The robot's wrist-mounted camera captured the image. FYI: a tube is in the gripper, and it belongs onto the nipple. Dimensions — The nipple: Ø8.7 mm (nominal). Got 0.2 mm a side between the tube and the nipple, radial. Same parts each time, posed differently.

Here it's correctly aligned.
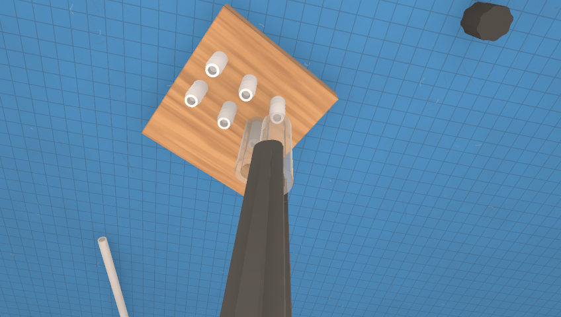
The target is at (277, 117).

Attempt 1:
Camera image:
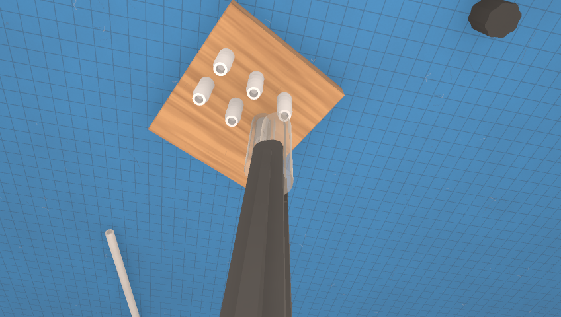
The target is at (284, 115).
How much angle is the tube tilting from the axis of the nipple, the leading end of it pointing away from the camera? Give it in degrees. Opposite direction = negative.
3
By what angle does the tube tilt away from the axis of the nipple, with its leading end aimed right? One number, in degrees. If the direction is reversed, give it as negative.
1
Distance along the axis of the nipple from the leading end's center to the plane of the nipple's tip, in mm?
11.0 mm

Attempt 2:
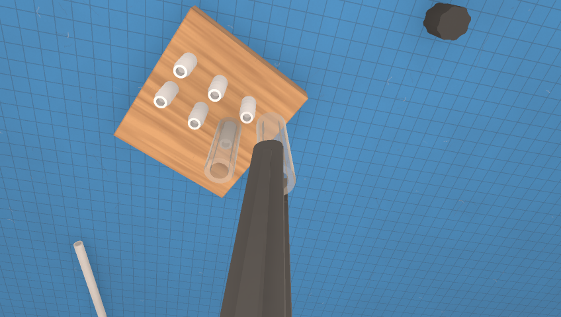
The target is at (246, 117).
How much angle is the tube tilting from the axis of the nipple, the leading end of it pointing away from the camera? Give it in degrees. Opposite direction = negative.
0
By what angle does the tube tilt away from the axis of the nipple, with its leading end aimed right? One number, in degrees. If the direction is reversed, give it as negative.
-2
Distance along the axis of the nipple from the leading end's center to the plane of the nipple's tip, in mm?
12.5 mm

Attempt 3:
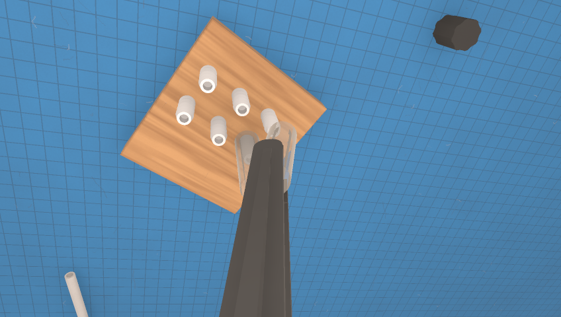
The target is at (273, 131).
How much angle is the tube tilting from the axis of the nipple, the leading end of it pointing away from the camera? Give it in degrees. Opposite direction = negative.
10
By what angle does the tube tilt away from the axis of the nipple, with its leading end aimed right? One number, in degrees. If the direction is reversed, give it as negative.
12
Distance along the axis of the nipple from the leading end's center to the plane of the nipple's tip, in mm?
4.9 mm

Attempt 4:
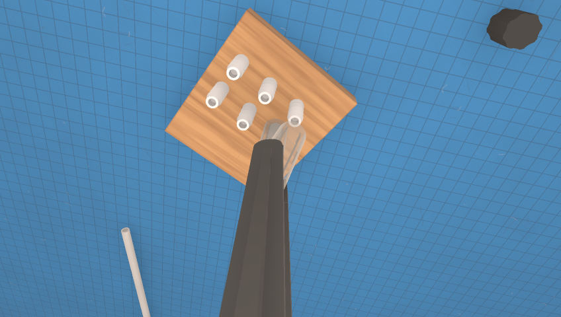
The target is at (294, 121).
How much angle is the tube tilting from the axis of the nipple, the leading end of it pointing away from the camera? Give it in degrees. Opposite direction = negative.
6
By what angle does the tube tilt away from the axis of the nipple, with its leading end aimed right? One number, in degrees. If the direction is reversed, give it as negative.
8
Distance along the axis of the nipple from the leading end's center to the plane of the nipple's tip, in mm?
12.6 mm

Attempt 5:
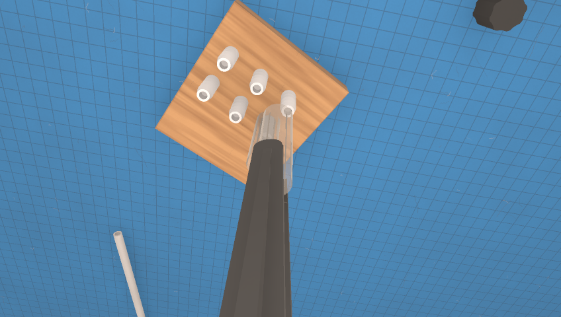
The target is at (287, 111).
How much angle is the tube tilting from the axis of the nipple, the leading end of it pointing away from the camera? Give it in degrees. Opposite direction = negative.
-6
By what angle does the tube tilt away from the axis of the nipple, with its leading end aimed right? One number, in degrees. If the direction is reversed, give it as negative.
-1
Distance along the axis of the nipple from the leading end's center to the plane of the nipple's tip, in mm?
13.1 mm

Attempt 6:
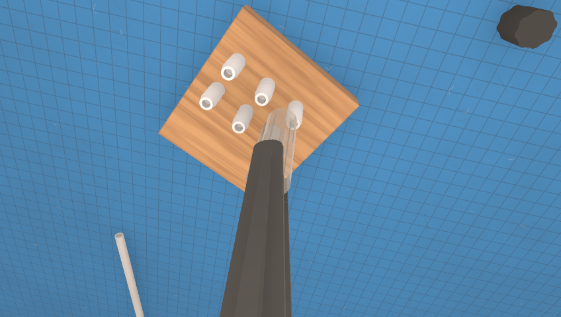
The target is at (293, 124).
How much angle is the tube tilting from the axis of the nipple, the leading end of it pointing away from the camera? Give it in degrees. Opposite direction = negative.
-3
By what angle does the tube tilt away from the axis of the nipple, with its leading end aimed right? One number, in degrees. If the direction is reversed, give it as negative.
-1
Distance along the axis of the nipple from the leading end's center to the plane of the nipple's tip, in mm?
2.7 mm

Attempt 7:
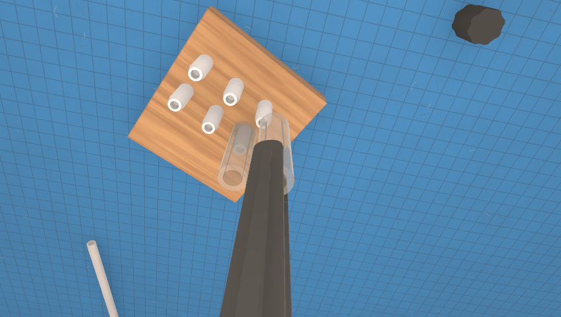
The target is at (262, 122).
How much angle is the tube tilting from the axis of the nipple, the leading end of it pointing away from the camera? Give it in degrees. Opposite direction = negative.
0
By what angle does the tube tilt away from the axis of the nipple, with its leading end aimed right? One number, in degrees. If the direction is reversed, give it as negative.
-2
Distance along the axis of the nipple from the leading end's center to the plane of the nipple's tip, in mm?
4.5 mm
